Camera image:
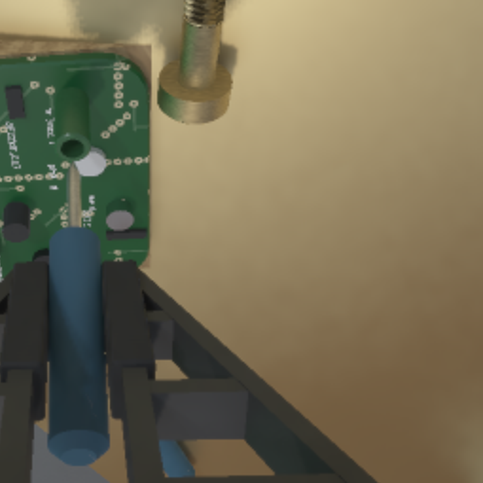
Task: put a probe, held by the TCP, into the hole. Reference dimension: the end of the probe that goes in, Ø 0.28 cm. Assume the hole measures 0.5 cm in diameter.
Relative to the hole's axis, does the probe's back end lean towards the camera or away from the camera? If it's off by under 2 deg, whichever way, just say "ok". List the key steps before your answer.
Tip at [73, 161]
50 mm back along its center line: [77, 364]
If it were straight, that would be at [76, 364]
The difference has a component of 0.1 px away from the camera
At about 3.54 px/mm, that's 0.1 / 3.54 = 0.0 mm
Its back end leans asin(0.0 / 50) = 0° that way
Final answer: ok
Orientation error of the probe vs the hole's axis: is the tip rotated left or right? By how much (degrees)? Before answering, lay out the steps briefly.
Tip at [73, 161]
50 mm back along its center line: [77, 364]
If it were straight, that would be at [76, 364]
The difference has a component of 0.2 px right
At about 6.11 px/mm, that's 0.2 / 6.11 = 0.0 mm
Its back end leans asin(0.0 / 50) = 0° that way
Final answer: 0 deg
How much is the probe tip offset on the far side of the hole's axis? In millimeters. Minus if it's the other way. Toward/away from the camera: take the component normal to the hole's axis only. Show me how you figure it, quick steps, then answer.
Tip at [73, 161], hole at [72, 148]
Gap along the axis ≈ 5.2 mm
Pushed straight in, it lands at [72, 144]
Its miss has a component of 4.0 px towards the camera
Scale that way ≈ 3.77 px/mm
Offset = 4.0 / 3.77 = 1.1 mm
Final answer: -1.1
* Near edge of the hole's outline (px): [72, 139]
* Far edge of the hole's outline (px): [72, 158]
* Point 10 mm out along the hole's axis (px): [73, 181]
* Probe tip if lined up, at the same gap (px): [73, 165]
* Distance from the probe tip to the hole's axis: 1.1 mm
